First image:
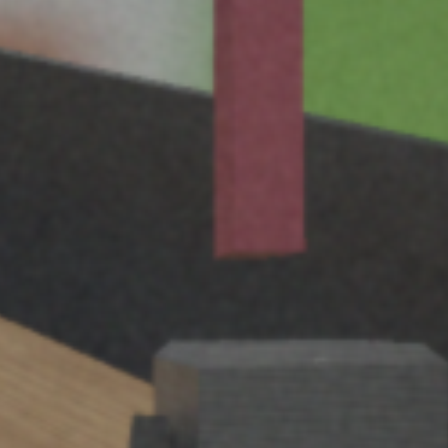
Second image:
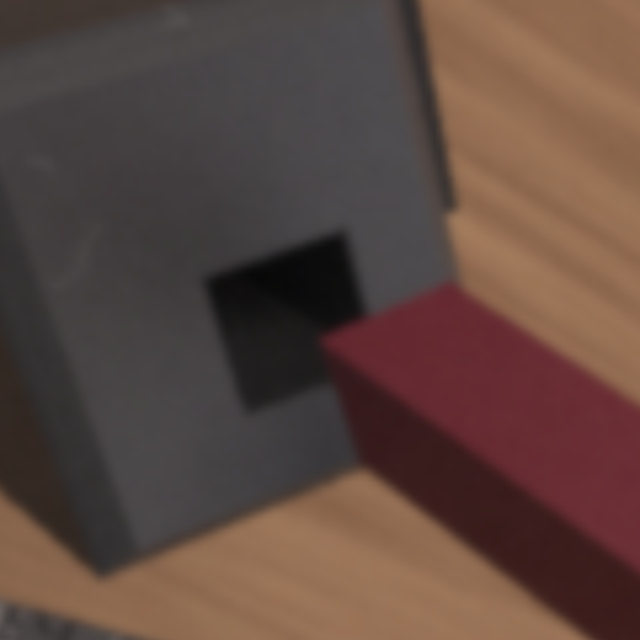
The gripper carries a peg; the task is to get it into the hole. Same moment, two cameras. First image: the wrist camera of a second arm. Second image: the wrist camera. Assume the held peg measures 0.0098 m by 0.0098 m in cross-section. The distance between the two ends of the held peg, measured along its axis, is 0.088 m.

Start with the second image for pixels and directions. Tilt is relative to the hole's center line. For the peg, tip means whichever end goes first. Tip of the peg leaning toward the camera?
Yes

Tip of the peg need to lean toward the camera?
No

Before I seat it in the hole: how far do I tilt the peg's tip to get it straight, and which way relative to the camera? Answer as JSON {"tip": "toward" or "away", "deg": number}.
{"tip": "away", "deg": 2}

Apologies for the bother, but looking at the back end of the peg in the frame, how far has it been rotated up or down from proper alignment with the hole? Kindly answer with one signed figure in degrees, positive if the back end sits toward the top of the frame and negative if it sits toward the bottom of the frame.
-2°

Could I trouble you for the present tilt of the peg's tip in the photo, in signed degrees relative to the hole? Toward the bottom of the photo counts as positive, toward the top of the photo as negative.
-2°

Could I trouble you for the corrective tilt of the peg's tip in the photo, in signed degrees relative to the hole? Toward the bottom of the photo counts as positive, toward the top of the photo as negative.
+2°

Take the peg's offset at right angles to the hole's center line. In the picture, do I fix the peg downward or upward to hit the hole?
Fix it downward in the picture.

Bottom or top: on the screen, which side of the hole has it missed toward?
top

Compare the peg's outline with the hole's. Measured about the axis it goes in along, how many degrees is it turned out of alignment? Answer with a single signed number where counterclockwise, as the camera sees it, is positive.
+4 degrees

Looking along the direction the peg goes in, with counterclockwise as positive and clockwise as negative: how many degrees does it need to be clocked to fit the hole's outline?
-4°
